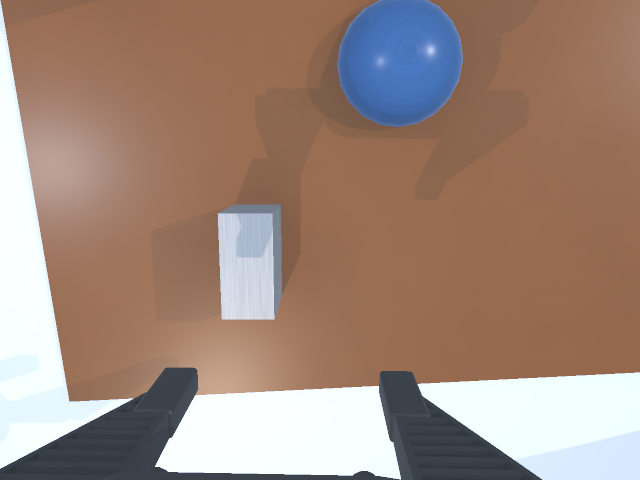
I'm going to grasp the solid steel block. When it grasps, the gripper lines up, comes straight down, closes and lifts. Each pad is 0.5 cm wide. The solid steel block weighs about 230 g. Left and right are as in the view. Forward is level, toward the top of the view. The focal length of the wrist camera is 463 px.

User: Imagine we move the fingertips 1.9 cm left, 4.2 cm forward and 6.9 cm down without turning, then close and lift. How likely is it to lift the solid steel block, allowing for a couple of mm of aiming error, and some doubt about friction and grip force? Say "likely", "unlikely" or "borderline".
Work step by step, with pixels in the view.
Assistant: Open fingertips: [193, 208] and [318, 210]
Their height above the table: 1.3 cm
Way in: clear.
The fingers overlap it by 2.0 cm from their tips.
Width at the pads: 2.0 cm
Once gripped, the pads press on it head-on.
Weight: about 230 g
Center of mass: [253, 258], 2.1 cm horizontally from the middle of where it's gripped
The pads can hold that.
Answer: likely

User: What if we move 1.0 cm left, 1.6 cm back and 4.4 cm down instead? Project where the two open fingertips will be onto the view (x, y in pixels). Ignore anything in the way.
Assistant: [204, 365] and [339, 367]

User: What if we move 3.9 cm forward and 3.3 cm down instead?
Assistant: [218, 230] and [370, 232]

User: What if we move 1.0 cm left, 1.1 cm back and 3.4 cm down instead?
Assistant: [196, 363] and [339, 365]

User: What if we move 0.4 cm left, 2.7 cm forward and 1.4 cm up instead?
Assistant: [164, 307] and [373, 310]

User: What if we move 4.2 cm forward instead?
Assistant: [191, 238] and [382, 241]

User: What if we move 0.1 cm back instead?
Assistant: [198, 381] and [379, 384]

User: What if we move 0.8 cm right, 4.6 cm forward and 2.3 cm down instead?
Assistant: [234, 214] and [398, 216]
